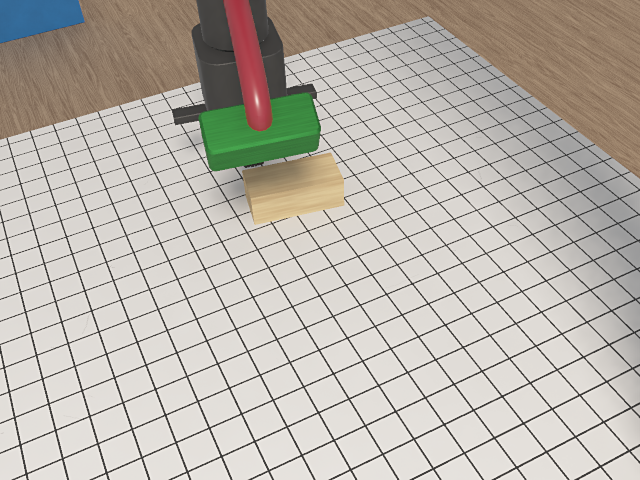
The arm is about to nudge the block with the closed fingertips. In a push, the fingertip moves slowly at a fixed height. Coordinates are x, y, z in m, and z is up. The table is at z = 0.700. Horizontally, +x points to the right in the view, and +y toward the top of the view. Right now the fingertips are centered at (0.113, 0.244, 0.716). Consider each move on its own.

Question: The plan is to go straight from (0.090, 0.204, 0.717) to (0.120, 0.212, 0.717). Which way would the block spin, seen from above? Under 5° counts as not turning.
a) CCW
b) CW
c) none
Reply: c

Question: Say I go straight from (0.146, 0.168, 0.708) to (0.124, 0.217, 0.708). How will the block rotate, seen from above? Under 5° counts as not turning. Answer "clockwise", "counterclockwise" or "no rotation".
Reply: clockwise

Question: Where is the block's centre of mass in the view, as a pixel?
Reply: (293, 188)

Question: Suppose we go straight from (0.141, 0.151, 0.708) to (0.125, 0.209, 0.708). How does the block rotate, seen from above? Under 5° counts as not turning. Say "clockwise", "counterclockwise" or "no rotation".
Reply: clockwise

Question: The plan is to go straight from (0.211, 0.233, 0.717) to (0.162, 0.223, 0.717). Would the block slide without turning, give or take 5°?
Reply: Yes

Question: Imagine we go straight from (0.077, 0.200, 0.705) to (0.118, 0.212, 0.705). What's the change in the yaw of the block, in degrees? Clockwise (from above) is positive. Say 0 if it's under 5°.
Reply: 0

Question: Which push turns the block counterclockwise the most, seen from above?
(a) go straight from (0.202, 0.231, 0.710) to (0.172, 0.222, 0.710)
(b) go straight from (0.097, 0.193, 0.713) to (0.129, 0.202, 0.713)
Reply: (b)

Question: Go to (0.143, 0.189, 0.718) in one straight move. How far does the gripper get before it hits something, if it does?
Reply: About 0.012 m

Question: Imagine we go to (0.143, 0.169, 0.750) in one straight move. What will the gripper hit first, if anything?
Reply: The block

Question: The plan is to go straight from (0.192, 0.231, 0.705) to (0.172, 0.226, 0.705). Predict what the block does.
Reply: It slides along with almost no turn.

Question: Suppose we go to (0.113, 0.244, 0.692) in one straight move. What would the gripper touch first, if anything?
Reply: The table

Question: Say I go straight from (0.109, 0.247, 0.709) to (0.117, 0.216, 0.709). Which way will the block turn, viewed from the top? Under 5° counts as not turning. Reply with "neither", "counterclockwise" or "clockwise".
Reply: counterclockwise

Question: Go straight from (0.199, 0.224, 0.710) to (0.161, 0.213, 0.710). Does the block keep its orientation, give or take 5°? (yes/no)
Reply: no
